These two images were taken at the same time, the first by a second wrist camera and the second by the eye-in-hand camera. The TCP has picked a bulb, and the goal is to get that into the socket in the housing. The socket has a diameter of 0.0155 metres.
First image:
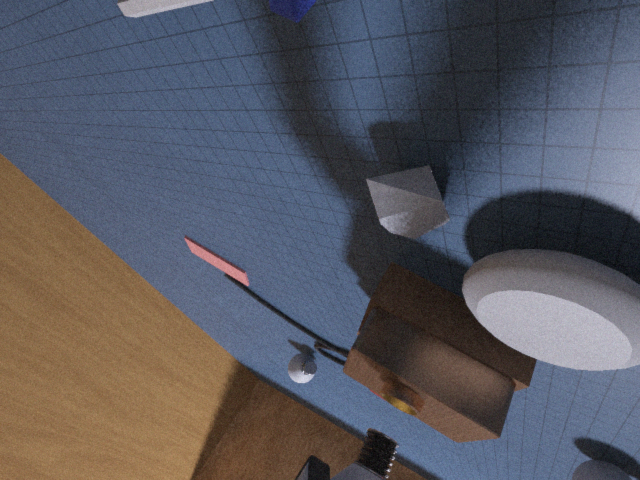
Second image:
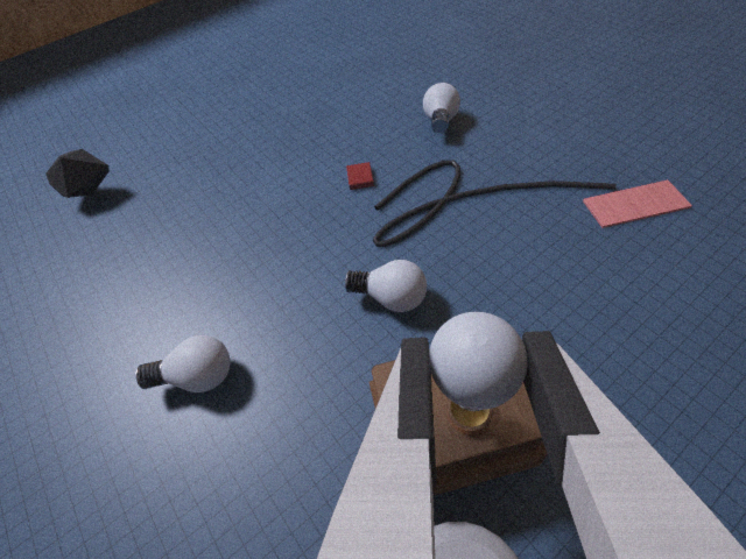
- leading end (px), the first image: (383, 436)
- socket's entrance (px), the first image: (398, 404)
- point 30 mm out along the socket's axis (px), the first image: (365, 478)
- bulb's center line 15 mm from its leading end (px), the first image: (368, 475)
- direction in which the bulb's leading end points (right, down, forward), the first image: [0.47, -0.74, 0.48]
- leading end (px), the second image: (472, 394)
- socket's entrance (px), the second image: (469, 407)
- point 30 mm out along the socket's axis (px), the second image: (475, 377)
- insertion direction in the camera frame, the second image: [0.10, 0.59, 0.80]
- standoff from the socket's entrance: 14 mm
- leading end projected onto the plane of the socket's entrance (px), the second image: (470, 406)
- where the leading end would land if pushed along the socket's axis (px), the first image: (398, 404)
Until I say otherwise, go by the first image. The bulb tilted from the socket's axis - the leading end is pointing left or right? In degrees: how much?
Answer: left, 3 degrees
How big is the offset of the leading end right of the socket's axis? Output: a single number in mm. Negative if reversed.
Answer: 0
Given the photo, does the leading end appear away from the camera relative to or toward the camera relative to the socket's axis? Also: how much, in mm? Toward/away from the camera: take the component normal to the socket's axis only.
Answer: 0 mm
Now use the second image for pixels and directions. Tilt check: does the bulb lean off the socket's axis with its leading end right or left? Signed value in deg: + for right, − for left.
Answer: +2
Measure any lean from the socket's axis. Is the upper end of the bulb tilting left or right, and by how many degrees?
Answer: Left, 2 degrees
